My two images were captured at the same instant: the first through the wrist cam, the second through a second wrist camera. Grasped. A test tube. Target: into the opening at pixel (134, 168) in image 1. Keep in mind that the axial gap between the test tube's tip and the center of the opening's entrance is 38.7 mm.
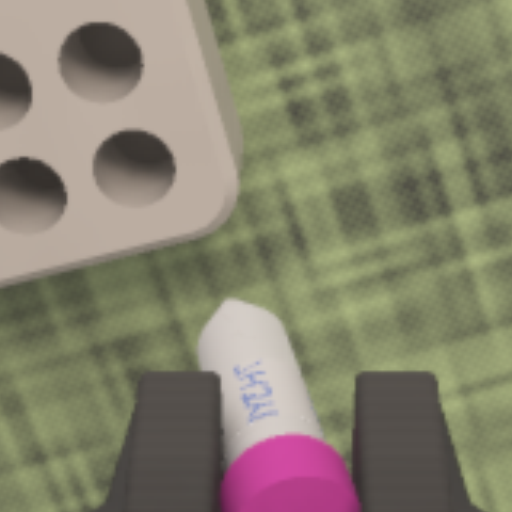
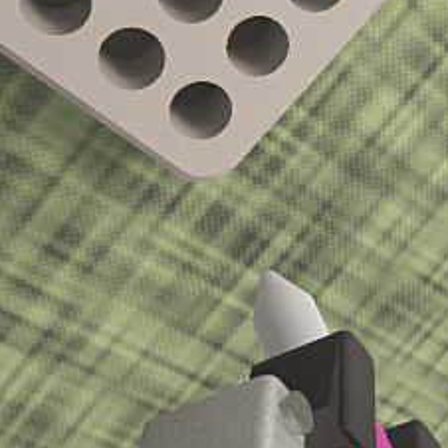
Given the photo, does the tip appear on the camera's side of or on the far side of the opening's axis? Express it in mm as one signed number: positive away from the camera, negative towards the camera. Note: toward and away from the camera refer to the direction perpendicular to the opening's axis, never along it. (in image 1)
0

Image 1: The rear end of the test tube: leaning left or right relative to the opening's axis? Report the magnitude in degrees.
10 degrees right

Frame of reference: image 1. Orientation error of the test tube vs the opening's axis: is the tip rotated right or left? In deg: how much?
10 degrees left

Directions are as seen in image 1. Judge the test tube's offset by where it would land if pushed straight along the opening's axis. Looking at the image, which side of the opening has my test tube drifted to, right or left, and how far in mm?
Right, 17 mm

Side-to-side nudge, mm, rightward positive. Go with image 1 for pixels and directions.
-17 mm
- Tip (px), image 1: (231, 308)
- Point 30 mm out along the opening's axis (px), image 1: (107, 249)
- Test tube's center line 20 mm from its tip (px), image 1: (256, 394)
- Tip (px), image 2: (267, 276)
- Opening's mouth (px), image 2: (201, 111)
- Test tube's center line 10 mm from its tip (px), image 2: (284, 316)
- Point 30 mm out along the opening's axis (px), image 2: (225, 174)
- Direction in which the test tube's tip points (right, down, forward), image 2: [-0.35, -0.53, 0.77]
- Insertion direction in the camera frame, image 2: [-0.29, -0.39, 0.88]
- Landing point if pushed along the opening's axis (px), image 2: (229, 179)
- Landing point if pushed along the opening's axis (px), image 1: (242, 193)
